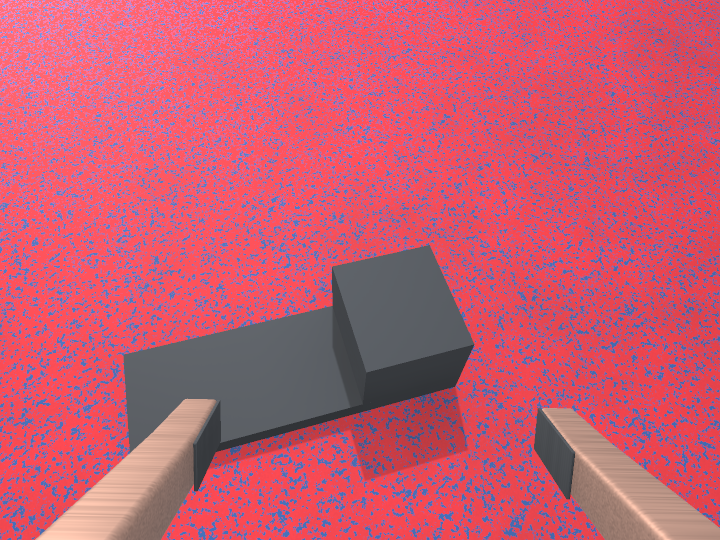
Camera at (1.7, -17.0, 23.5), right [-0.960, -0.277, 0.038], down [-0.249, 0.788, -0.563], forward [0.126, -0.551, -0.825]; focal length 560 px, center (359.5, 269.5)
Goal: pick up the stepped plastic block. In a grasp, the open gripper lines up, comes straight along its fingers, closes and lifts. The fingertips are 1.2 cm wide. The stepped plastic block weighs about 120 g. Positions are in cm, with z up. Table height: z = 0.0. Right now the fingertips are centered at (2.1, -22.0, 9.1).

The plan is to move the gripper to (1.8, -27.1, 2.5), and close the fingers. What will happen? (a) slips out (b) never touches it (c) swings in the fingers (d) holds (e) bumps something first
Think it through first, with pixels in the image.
Open fingertips: (304, 361) and (507, 367)
Their height above the table: 2.5 cm
Way in: clear.
The fingers overlap it by 1.9 cm from their tips.
Width at the pads: 4.5 cm
Once gripped, the pads press on it about 10° from head-on.
Weight: about 120 g
Center of mass: (345, 346)
The pads can hold that.
Answer: d
